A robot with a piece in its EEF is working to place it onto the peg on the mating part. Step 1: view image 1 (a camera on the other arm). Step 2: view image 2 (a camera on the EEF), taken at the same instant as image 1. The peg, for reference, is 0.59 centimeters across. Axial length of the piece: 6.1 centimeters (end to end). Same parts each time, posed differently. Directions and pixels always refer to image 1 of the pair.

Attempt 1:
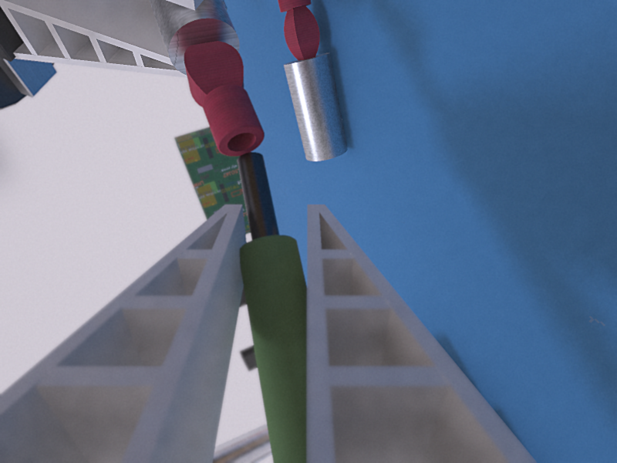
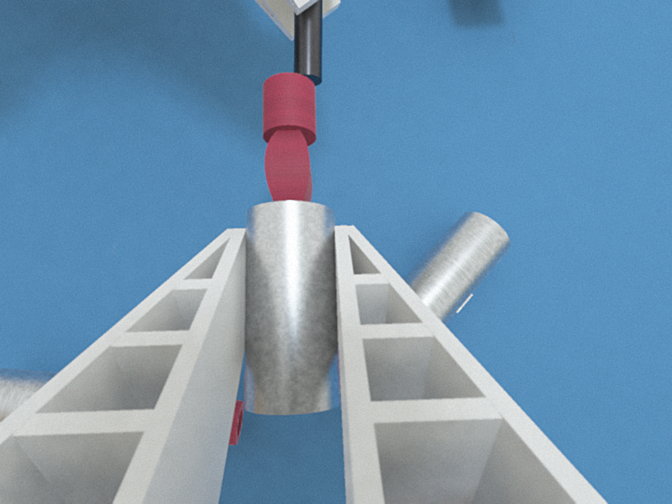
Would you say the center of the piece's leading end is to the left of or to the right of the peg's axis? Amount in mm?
left, 1.1 mm

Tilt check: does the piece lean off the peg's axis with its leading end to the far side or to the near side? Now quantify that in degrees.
near side, 1°

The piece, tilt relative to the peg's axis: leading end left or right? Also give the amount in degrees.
right, 9°

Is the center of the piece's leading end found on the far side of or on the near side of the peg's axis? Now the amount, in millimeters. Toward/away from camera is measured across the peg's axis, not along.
near side, 3.8 mm
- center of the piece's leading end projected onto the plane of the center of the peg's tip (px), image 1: (243, 151)

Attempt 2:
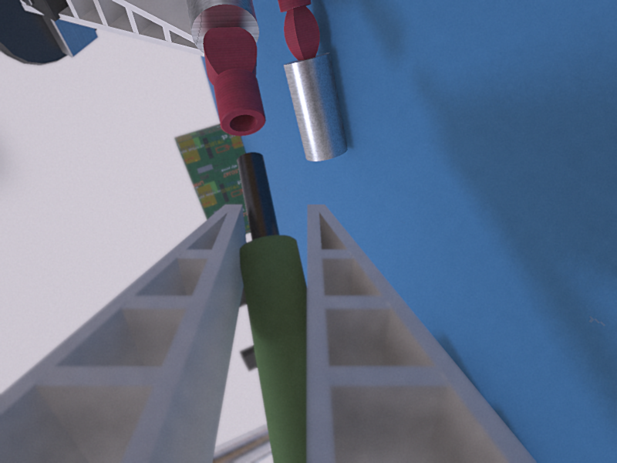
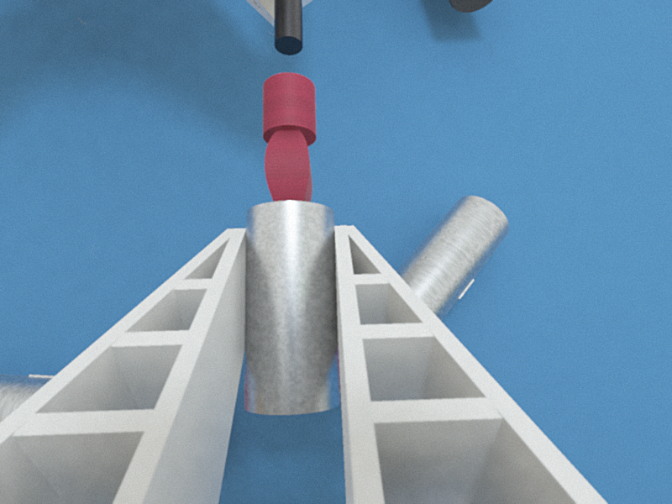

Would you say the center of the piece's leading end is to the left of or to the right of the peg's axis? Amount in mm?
0.0 mm

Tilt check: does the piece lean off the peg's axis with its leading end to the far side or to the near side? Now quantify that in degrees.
0°

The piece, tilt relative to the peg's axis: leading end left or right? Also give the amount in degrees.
0°

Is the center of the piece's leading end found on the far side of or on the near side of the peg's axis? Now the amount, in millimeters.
0.0 mm
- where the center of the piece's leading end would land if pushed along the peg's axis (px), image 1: (250, 159)
